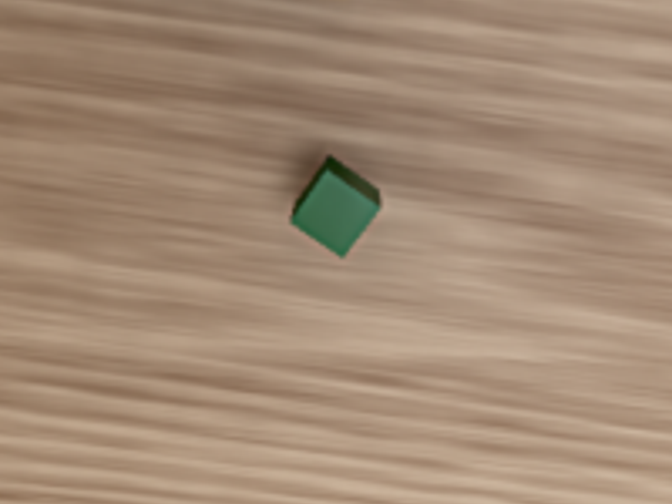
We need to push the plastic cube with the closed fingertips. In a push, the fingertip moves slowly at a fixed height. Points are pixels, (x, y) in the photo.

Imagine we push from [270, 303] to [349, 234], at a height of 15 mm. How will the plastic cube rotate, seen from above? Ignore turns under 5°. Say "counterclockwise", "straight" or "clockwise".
counterclockwise
